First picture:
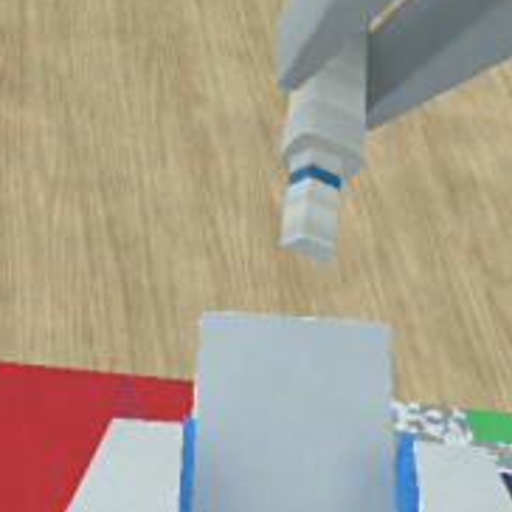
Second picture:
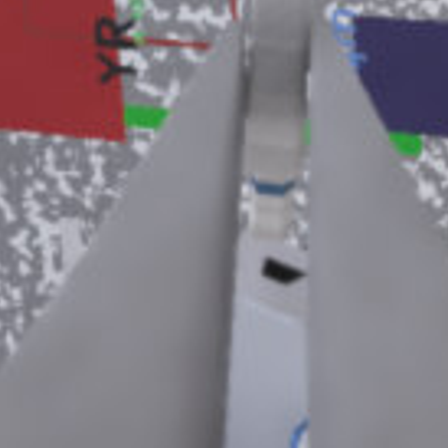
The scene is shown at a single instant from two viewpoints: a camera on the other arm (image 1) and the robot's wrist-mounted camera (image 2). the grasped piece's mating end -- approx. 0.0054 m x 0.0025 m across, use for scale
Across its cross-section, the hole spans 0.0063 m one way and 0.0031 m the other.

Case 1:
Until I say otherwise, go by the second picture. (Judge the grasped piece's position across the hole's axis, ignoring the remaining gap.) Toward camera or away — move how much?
4.1 mm away from the camera.

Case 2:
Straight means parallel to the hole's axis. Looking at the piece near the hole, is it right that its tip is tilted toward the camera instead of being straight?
No

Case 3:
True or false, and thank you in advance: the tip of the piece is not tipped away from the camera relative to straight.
False

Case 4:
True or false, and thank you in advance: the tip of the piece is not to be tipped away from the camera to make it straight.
True

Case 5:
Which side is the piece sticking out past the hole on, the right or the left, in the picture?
left

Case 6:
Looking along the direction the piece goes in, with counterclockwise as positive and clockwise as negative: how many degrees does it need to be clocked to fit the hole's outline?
-24°

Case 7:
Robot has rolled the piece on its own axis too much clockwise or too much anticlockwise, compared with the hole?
anticlockwise

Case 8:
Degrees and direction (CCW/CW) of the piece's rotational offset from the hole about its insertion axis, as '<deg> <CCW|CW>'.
24 CCW

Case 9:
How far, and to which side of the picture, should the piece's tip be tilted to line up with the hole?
4° to the right

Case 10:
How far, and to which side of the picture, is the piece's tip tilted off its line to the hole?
4° to the left

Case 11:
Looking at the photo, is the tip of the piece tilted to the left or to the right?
To the left.
